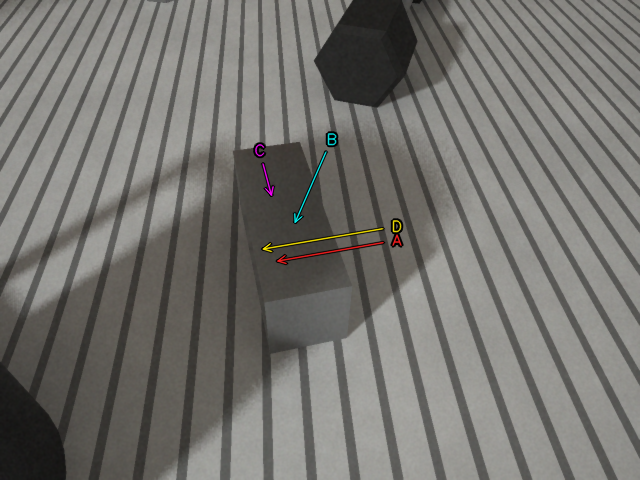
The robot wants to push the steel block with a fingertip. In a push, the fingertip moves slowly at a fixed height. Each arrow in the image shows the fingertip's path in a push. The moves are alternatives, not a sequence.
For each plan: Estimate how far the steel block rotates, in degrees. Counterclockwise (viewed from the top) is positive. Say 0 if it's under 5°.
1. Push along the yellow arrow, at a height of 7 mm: 26
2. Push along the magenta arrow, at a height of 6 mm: 0
